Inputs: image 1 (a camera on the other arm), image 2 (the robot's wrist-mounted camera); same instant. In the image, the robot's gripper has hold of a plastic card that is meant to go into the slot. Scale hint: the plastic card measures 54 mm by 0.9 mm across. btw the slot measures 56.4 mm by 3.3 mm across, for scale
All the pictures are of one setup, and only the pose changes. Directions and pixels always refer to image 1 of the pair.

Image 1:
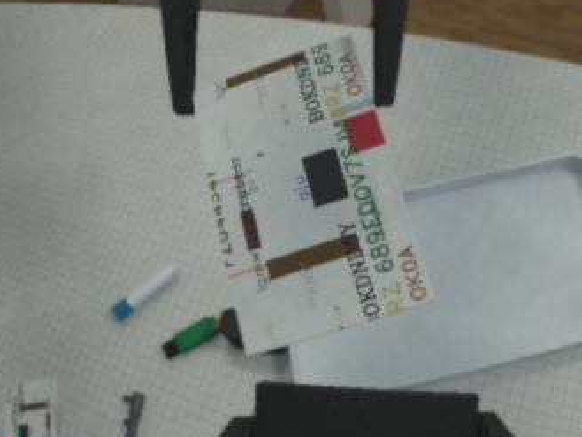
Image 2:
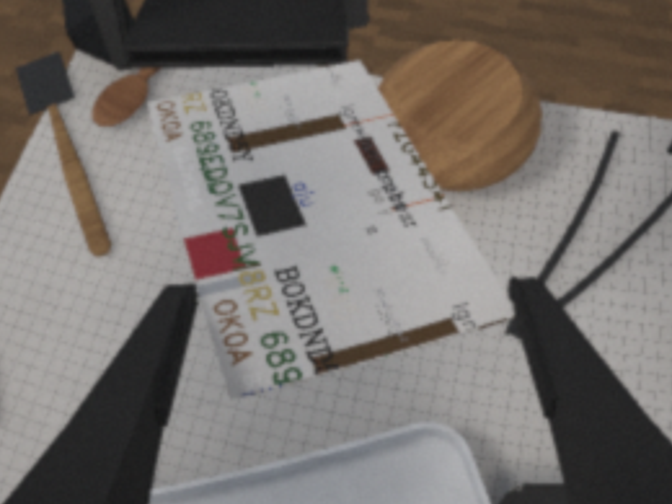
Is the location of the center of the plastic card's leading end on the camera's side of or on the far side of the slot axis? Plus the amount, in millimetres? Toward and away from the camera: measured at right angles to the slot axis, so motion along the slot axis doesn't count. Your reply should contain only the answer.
Camera's side, 0.4 mm

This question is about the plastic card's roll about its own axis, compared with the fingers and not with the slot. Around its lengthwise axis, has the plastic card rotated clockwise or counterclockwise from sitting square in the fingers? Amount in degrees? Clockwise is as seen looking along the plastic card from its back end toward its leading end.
Clockwise, 1°

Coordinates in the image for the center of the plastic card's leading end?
[339, 330]

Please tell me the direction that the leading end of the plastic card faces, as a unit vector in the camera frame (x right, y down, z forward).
[0.27, 0.92, -0.29]

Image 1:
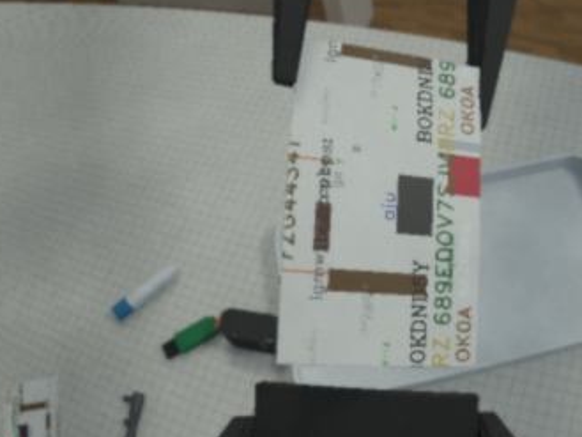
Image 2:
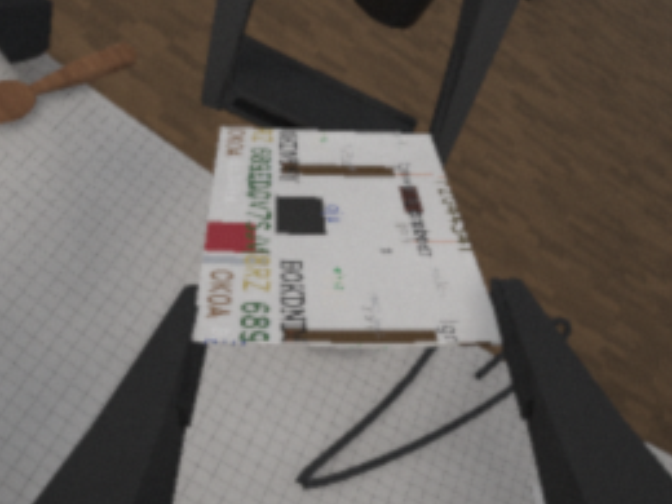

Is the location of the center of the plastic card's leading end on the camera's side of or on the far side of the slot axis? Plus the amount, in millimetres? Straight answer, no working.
Camera's side, 6.7 mm

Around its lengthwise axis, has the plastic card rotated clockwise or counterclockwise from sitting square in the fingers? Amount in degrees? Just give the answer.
Clockwise, 5°

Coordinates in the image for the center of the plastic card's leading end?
[381, 366]

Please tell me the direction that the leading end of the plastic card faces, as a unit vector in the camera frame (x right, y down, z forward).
[-0.04, 0.99, -0.15]

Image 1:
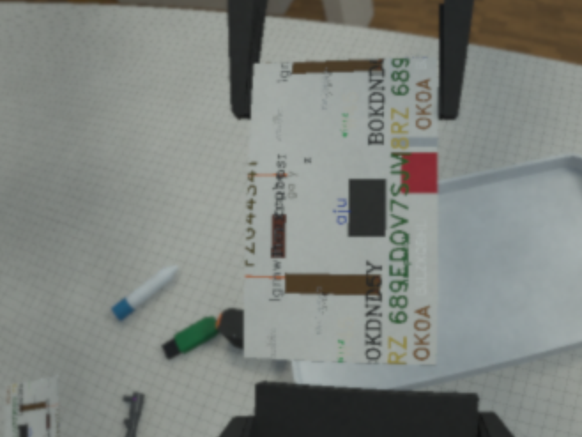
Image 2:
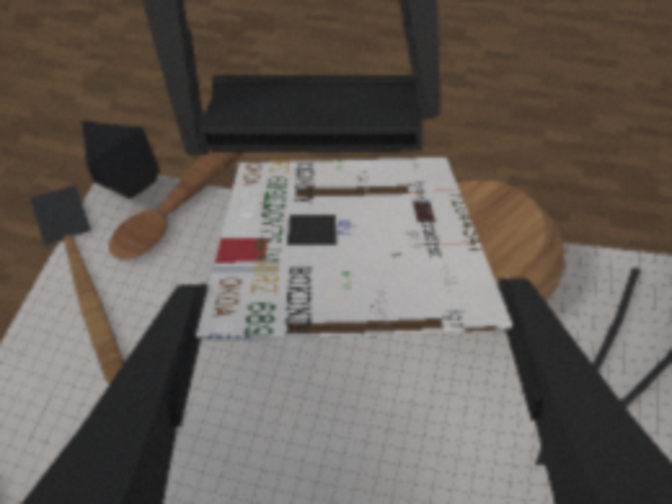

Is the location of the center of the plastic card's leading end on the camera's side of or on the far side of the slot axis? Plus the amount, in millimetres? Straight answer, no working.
Far side, 4.4 mm

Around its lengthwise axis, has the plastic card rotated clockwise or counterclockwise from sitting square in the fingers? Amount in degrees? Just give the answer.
0°

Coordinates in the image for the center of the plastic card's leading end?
[337, 362]

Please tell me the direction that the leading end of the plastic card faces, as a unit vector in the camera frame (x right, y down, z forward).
[-0.01, 1.00, -0.09]

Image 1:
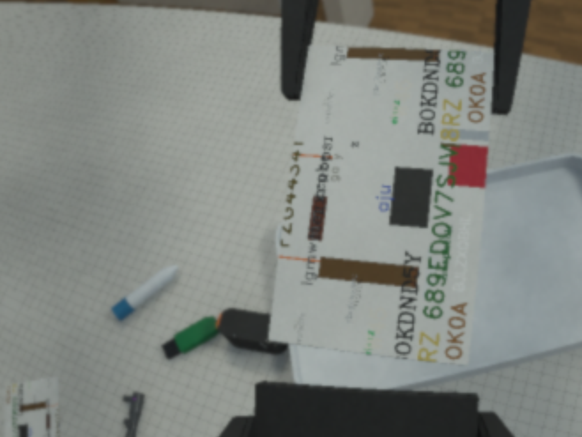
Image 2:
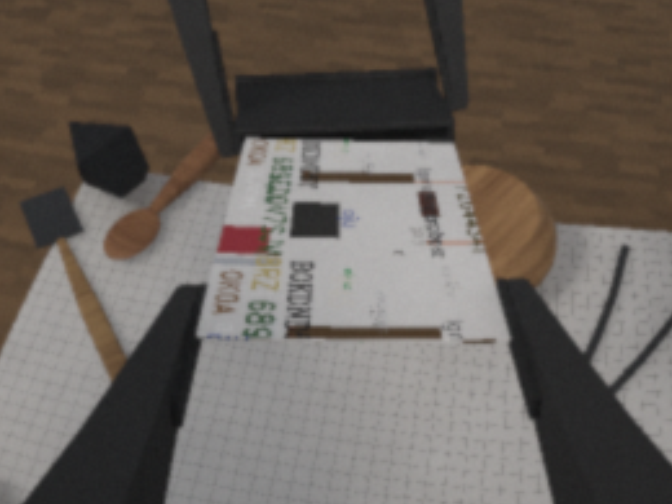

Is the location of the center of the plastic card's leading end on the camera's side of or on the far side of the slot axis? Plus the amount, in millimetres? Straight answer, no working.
Camera's side, 2.9 mm

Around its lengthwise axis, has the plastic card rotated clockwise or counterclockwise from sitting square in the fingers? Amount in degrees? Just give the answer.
Clockwise, 3°

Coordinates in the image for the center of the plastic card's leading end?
[365, 354]

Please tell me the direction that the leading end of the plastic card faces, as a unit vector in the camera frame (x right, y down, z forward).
[-0.11, 0.98, -0.14]

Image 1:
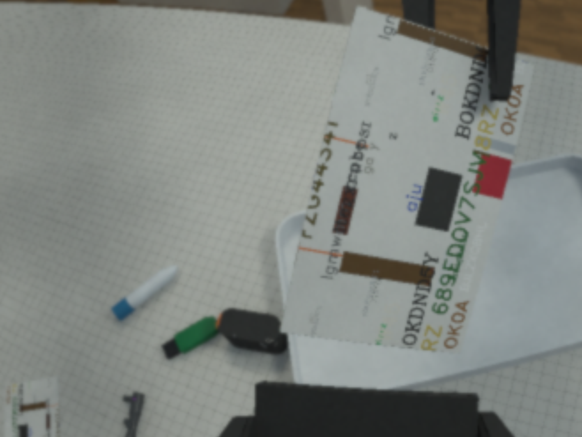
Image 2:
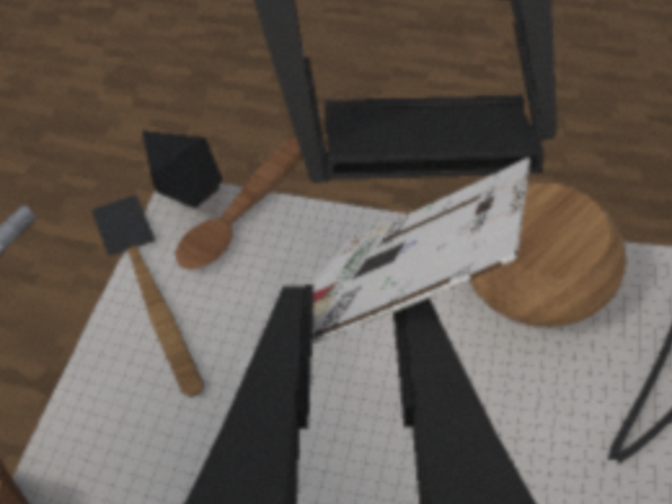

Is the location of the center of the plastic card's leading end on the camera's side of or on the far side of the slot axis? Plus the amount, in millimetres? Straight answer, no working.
Far side, 4.9 mm

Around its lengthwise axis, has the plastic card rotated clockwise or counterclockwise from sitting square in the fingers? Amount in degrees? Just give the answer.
Counterclockwise, 26°

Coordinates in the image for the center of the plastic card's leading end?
[374, 344]

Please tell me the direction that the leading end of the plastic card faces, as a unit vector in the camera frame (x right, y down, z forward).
[-0.23, 0.96, 0.12]
